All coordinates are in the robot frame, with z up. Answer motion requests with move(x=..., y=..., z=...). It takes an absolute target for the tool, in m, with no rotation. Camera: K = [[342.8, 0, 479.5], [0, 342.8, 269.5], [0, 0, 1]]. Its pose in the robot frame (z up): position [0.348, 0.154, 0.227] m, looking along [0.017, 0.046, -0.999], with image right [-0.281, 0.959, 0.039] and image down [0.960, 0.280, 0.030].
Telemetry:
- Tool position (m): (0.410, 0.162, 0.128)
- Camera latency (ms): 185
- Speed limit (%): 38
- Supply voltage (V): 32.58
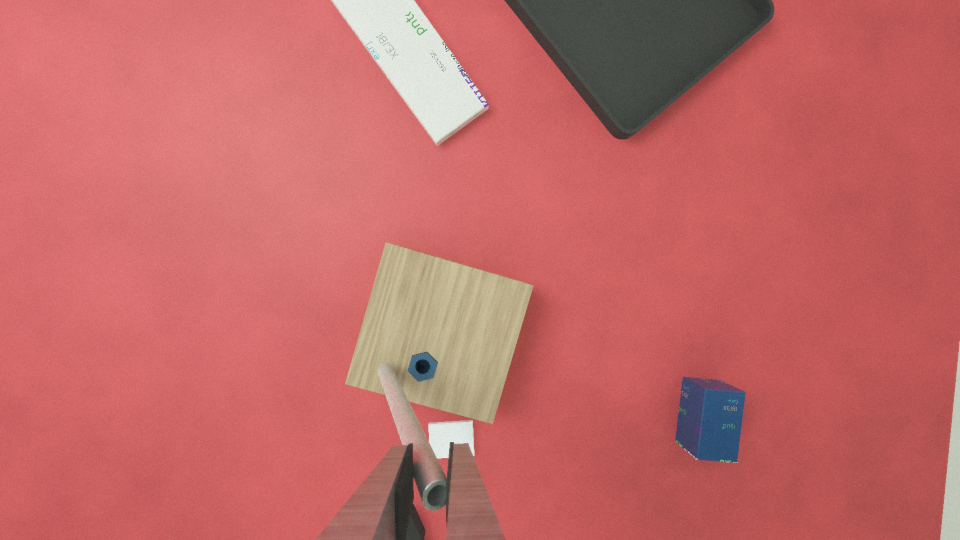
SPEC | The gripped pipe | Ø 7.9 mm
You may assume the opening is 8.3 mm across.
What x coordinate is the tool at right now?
0.410 m
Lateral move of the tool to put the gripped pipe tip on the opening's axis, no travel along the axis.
move(x=0.404, y=0.182, z=0.128)
